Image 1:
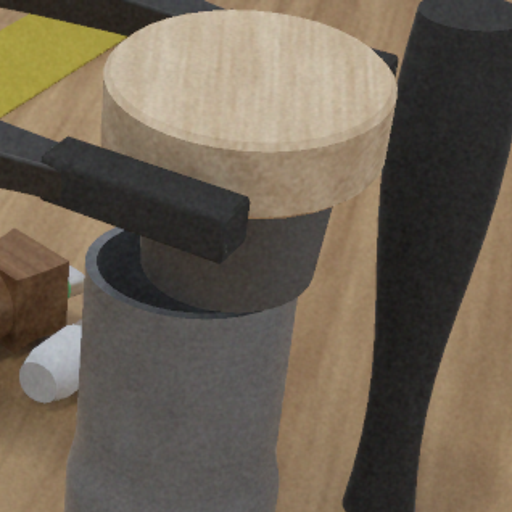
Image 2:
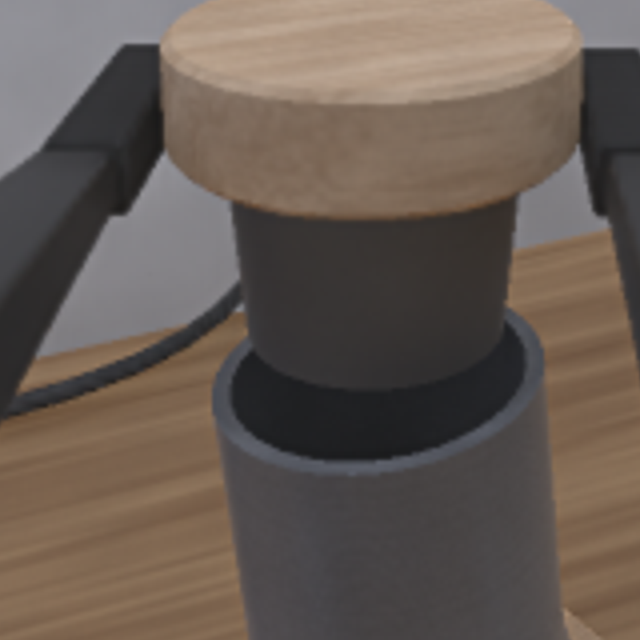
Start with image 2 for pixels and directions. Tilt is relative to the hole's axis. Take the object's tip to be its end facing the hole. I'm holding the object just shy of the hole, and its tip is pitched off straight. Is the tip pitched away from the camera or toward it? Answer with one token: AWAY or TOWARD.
TOWARD
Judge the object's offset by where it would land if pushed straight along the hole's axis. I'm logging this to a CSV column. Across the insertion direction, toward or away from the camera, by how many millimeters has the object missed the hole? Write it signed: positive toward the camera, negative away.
-6.3
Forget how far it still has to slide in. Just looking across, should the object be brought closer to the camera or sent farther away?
closer
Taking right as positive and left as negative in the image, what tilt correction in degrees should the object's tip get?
5°
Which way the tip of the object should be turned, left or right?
It should be turned to the right.
